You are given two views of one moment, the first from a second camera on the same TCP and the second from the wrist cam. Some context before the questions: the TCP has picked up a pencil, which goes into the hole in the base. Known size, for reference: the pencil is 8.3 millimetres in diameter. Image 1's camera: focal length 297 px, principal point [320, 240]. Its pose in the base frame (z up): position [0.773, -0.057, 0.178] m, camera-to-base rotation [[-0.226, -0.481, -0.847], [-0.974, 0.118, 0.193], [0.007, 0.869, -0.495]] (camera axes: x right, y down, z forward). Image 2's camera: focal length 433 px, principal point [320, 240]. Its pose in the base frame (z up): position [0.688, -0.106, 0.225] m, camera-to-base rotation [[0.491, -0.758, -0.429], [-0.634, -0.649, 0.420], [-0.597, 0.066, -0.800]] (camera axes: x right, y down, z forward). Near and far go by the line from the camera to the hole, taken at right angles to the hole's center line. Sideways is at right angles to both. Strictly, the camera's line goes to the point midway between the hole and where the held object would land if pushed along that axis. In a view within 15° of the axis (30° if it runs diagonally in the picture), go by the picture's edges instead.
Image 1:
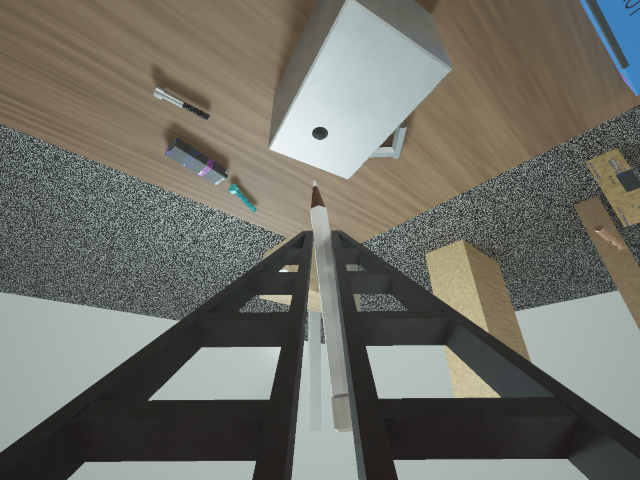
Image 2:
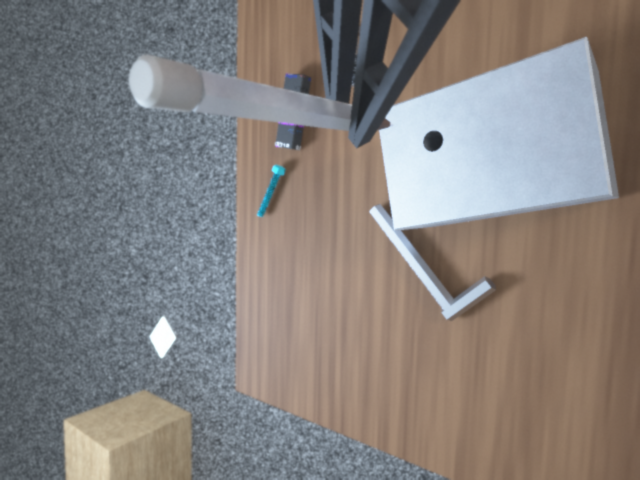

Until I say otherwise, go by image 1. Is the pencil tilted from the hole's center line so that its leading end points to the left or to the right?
Left
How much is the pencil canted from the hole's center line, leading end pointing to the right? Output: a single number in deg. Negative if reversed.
-6
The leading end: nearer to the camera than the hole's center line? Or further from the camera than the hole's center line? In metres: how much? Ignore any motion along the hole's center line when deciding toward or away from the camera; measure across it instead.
0.0004 m further
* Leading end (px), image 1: [314, 180]
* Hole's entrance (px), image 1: [320, 133]
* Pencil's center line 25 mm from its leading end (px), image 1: [320, 223]
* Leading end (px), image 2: [392, 125]
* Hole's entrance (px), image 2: [433, 141]
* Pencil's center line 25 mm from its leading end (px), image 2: [360, 119]
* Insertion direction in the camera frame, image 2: [0.60, -0.07, 0.80]
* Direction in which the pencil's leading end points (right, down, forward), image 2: [0.54, -0.15, 0.83]
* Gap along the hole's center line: 0.0324 m
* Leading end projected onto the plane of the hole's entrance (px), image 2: [428, 136]
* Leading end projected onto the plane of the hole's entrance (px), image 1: [314, 134]
